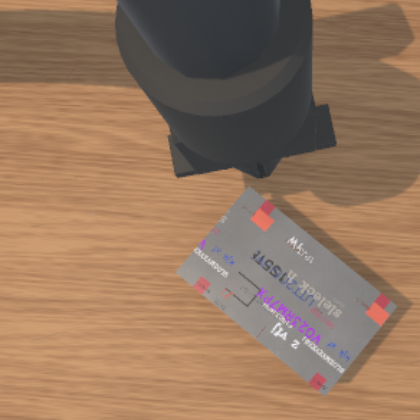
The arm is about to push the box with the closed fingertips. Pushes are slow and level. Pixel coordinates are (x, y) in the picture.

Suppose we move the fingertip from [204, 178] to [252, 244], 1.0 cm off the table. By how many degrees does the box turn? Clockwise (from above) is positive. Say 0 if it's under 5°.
0
